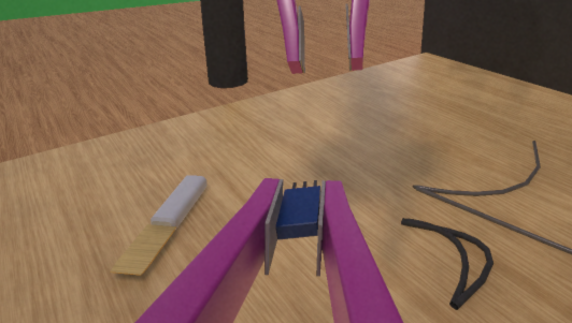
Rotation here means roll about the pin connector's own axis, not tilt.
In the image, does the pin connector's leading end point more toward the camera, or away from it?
away

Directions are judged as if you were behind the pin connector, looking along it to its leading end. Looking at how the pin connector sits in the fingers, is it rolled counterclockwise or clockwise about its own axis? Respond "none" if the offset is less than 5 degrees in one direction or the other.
counterclockwise
